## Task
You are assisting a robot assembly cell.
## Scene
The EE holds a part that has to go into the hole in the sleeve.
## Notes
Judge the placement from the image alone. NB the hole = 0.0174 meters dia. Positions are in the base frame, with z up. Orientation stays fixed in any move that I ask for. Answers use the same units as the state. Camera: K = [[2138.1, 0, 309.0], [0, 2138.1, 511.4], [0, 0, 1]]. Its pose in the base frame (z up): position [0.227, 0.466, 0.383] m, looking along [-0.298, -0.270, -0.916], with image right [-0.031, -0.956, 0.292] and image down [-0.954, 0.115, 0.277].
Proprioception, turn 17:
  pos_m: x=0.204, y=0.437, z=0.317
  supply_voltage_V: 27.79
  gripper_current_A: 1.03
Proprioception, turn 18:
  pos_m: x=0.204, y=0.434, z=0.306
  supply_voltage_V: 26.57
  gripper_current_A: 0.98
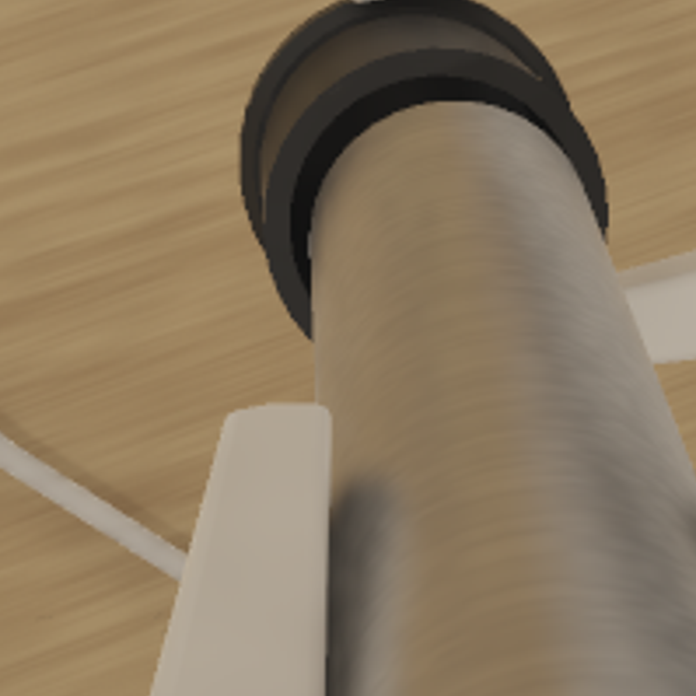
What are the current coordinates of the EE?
x=0.204, y=0.434, z=0.306
